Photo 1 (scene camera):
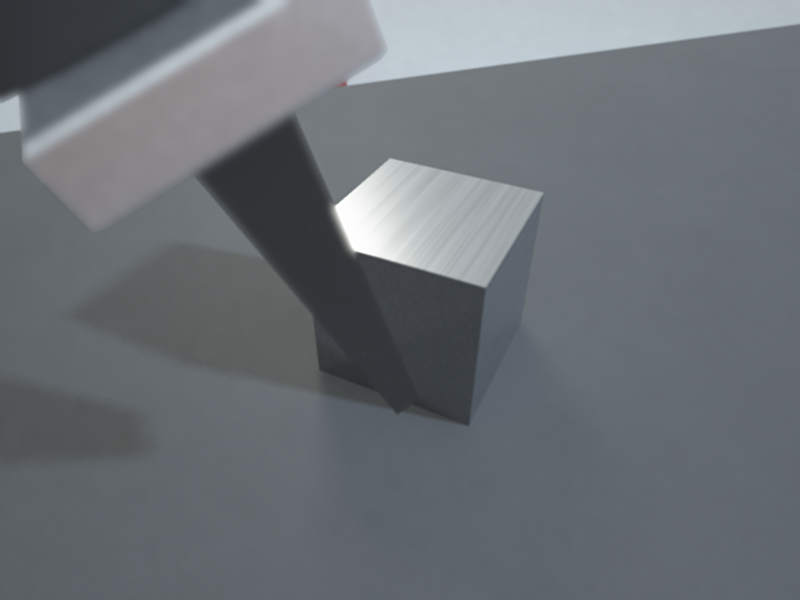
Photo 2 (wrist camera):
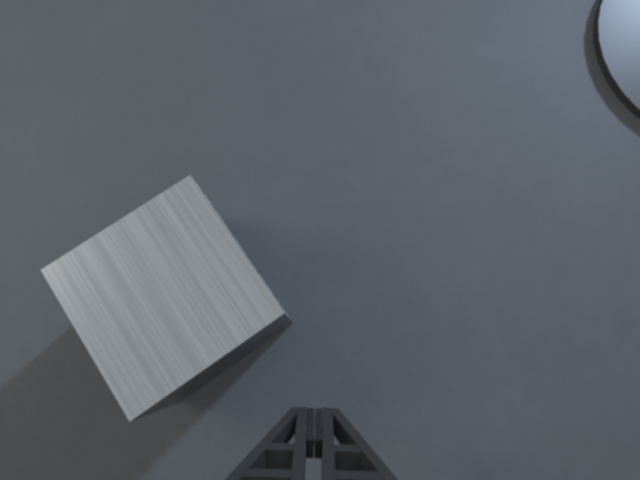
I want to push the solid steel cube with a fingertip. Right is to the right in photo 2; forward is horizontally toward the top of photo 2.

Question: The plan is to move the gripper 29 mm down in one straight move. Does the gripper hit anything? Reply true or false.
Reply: false

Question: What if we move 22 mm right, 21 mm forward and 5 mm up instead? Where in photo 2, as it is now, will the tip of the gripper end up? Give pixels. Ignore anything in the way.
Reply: (392, 340)

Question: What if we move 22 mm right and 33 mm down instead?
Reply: (378, 404)

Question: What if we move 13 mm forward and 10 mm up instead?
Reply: (314, 370)

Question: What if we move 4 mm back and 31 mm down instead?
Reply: (315, 416)

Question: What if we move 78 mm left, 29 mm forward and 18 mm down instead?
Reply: (77, 315)

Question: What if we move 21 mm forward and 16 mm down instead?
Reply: (315, 339)

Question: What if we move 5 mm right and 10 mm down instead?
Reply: (331, 411)
